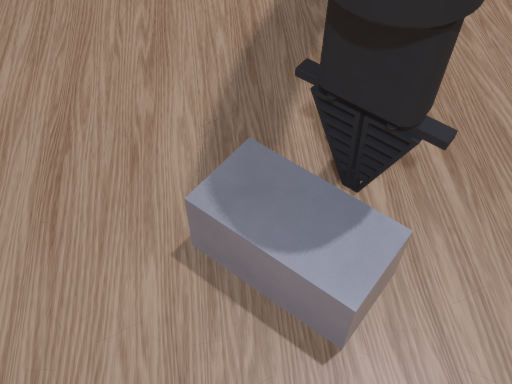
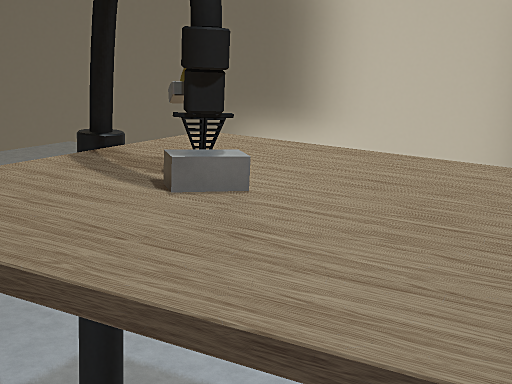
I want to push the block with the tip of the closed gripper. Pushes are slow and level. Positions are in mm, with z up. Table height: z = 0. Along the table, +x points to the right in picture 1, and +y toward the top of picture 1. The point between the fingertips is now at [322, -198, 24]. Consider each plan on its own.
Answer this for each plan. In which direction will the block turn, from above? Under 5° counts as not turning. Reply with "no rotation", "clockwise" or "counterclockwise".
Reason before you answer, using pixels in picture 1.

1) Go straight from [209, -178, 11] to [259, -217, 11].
Center of mass: [293, 238]
Path: [170, 174] to [248, 224]
Looking along the push, its line passes 2 mm right of the center of mass.
That leaves almost no lever to turn it.
Answer: no rotation

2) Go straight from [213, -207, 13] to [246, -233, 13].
Center of mass: [293, 238]
Path: [172, 209] to [226, 246]
Looking along the push, its line passes 22 mm right of the center of mass.
Pushing on the right turns it counterclockwise.
Answer: counterclockwise

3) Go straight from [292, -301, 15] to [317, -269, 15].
Center of mass: [293, 238]
Path: [312, 359] to [353, 301]
Looking along the push, its line passes 46 mm right of the center of mass.
Pushing on the right turns it counterclockwise.
Answer: counterclockwise
